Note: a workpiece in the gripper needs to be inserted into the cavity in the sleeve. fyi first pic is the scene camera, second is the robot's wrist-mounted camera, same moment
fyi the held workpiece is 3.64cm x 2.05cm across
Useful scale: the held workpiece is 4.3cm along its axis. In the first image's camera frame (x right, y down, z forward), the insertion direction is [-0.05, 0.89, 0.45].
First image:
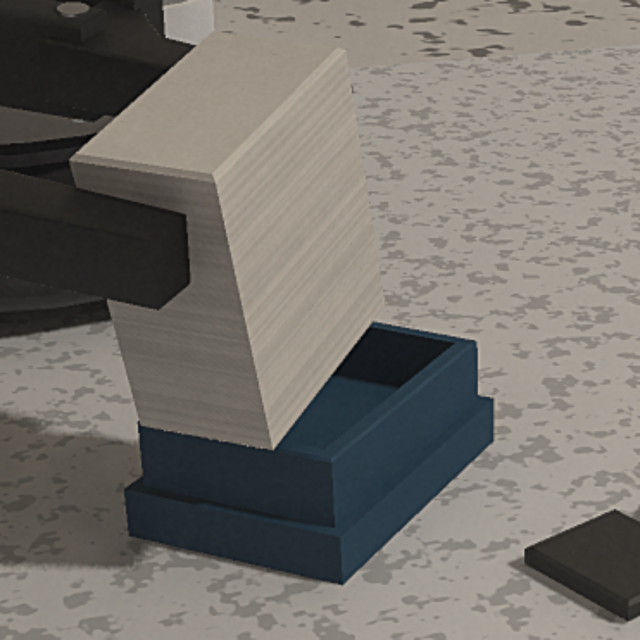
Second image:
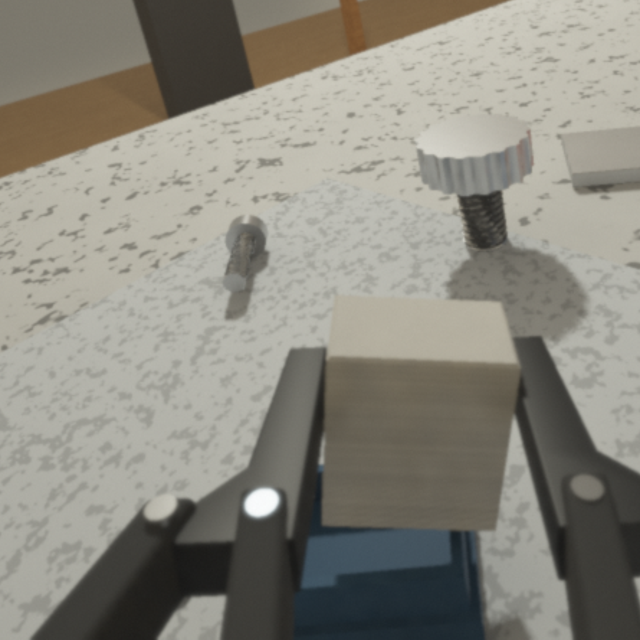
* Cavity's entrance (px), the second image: [356, 515]
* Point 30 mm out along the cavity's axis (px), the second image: [330, 413]
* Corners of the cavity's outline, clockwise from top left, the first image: [163, 415], [310, 315], [455, 342], [324, 449]
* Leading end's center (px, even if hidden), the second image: [407, 487]
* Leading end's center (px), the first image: [268, 366]
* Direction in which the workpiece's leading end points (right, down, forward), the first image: [0.02, 0.78, 0.63]
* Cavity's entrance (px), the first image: [316, 377]
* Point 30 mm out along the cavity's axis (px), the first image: [307, 189]

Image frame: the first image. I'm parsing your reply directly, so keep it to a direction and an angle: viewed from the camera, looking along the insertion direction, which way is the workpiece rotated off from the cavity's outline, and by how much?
counterclockwise 2°
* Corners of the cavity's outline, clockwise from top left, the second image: [278, 476], [444, 458], [451, 563], [254, 582]

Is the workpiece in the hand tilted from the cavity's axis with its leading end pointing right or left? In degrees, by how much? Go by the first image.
7° right

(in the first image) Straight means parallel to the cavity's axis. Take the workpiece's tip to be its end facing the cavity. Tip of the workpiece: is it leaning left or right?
Right.
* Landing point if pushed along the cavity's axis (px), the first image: [271, 410]

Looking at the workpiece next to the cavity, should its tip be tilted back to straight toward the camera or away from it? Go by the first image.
Its tip should be tilted back toward the camera.

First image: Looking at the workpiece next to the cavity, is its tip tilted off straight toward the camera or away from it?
Its tip is tilted off away from the camera.
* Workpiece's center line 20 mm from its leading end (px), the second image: [413, 417]

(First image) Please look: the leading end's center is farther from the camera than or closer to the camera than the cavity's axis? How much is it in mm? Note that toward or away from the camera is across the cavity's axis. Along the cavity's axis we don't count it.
11.0 mm closer

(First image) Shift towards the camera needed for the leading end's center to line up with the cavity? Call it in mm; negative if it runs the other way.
-11.0
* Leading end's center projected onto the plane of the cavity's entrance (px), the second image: [412, 510]
